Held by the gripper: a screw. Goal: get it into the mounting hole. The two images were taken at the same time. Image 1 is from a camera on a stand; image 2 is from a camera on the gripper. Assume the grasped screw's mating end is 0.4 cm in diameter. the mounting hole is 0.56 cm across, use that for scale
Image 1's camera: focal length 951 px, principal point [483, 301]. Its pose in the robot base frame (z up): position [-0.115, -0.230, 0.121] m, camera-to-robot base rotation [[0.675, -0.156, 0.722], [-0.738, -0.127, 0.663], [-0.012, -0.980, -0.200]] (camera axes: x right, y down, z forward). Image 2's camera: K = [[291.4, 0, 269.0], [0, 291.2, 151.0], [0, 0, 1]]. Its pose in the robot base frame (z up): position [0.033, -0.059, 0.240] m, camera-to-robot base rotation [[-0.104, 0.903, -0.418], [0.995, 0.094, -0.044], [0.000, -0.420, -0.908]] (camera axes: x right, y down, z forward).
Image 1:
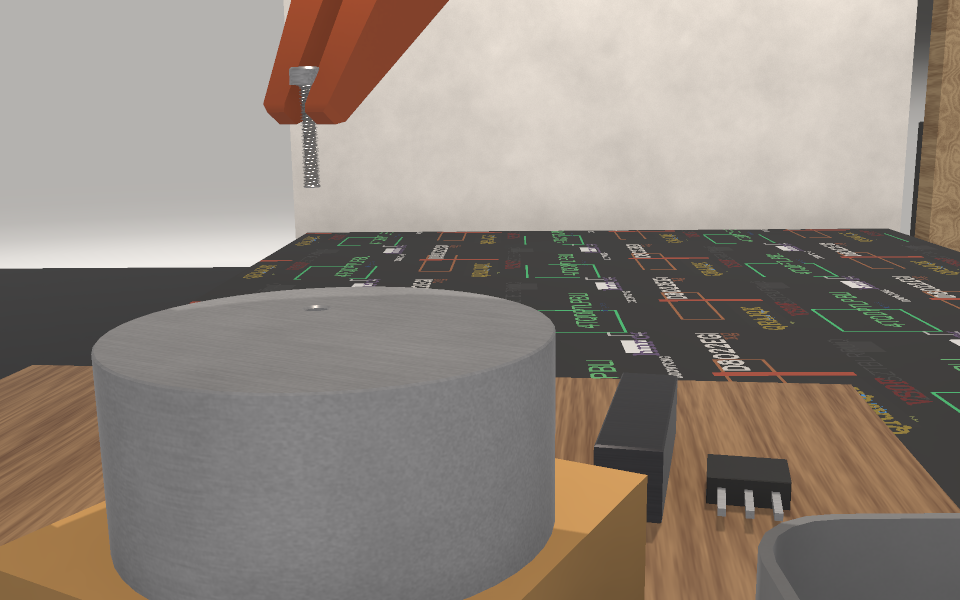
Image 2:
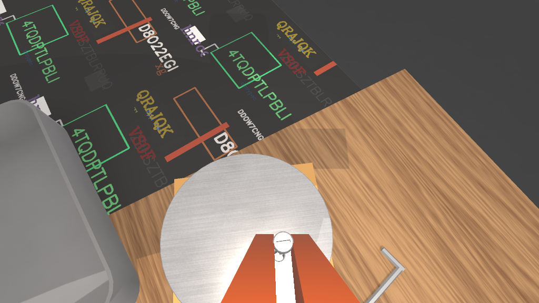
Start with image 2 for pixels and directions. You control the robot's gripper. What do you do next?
It's lined up and straight, so slide it straight in.
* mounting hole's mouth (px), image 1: [316, 308]
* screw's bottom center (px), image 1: [312, 187]
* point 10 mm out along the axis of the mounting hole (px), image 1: [314, 265]
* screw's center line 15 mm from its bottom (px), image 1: [308, 119]
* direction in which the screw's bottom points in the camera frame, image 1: [0.01, 0.98, 0.20]
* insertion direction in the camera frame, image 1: [0.01, 0.98, 0.20]
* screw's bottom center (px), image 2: [280, 250]
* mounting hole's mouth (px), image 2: [278, 255]
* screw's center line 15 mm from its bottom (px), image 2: [282, 245]
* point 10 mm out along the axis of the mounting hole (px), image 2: [279, 253]
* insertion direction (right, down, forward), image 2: [0.00, 0.42, 0.91]
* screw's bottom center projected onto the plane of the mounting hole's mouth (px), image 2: [279, 256]
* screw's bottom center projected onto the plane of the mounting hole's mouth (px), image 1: [317, 307]
